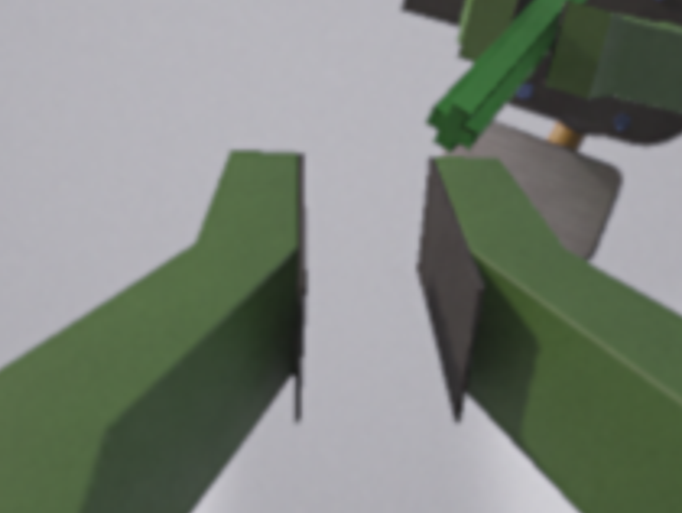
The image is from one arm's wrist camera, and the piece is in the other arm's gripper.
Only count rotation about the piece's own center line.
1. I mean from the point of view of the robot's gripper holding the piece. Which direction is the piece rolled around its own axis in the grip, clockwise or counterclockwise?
counterclockwise
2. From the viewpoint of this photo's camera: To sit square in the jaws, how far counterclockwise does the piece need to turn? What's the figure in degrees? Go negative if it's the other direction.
14
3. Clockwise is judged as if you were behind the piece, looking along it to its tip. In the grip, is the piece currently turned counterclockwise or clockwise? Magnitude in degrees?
counterclockwise, 14 degrees
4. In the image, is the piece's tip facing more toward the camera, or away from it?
toward
